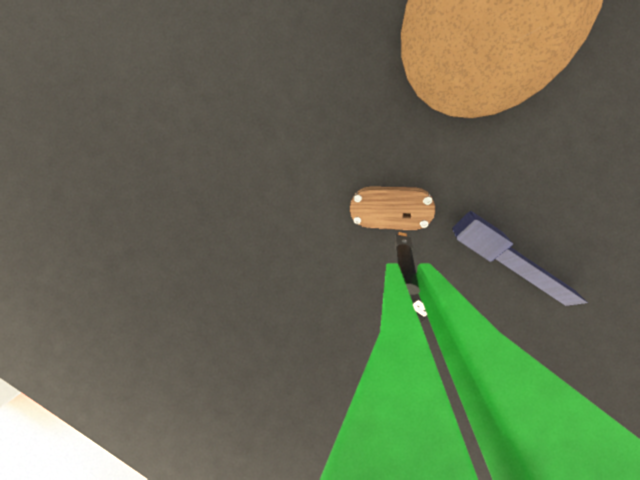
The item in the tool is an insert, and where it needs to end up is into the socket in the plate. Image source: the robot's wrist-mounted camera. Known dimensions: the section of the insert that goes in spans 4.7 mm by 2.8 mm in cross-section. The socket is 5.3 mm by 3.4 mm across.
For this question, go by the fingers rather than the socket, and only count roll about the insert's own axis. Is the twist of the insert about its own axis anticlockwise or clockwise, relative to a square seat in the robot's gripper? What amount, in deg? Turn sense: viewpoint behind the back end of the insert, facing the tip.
Hard to tell from this view: somewhere between 15.0° clockwise and 21.0° anticlockwise. I'd look again from closer, or from another side.
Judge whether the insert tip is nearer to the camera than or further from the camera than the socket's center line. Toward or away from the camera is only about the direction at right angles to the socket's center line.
Further
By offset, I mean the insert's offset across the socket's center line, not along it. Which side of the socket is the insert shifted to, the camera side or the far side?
The far side, 8 mm.
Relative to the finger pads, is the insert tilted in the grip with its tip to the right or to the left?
Right
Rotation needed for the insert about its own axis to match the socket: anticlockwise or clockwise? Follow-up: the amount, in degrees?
Can't tell exactly from this view: somewhere between 3.0° anticlockwise and 38.0° anticlockwise. A closer look or another angle would help.
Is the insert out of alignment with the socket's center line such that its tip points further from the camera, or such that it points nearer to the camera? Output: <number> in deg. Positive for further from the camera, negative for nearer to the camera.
2.5
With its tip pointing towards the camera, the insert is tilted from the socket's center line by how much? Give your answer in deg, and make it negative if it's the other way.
-2.5
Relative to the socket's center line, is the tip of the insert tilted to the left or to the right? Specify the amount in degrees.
Left, 2.2°
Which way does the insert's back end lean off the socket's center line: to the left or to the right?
Right
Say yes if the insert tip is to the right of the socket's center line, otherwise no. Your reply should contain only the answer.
No
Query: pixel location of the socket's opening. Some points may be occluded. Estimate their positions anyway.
(407, 215)
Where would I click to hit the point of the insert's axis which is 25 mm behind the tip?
(404, 252)
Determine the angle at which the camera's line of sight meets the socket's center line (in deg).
21.9°
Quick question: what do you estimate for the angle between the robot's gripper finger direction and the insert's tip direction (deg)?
8.7°
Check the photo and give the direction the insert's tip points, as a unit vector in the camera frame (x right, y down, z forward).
[0.23, -0.41, 0.88]
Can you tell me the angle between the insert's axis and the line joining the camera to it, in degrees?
23.4°
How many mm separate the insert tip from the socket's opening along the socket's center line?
11 mm
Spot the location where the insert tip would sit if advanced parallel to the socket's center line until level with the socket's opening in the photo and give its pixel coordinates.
(401, 227)
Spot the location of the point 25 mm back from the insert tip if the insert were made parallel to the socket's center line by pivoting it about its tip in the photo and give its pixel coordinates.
(402, 254)
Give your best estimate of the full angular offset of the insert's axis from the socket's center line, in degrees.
3.3°
